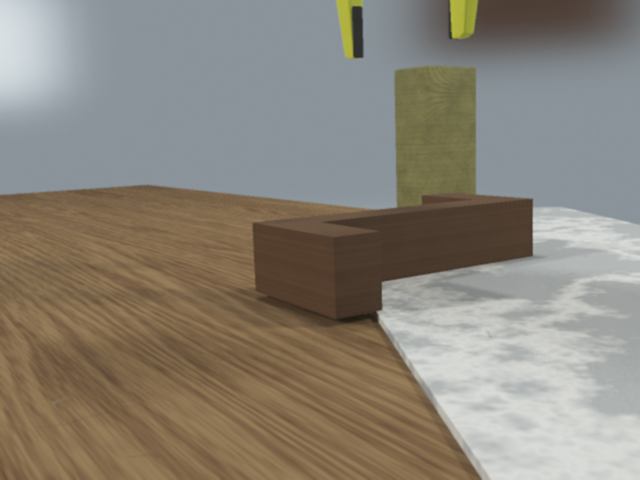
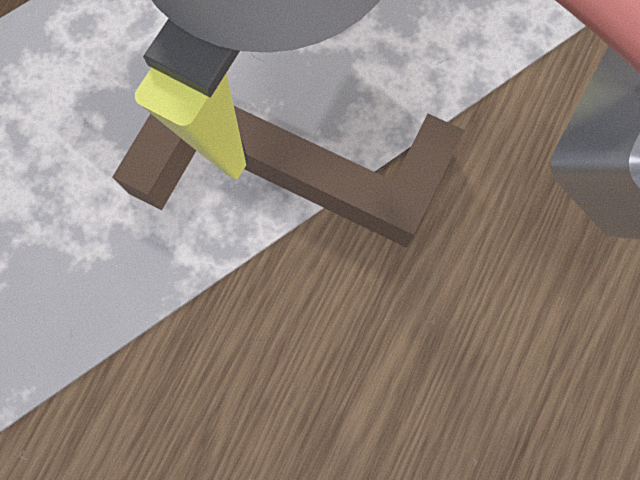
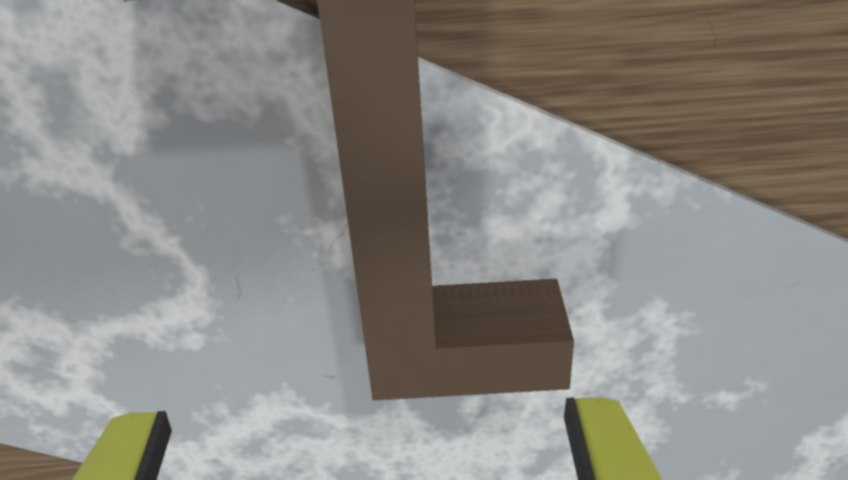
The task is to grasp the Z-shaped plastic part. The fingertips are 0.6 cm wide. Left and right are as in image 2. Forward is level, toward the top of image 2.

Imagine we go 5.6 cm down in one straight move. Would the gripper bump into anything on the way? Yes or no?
No
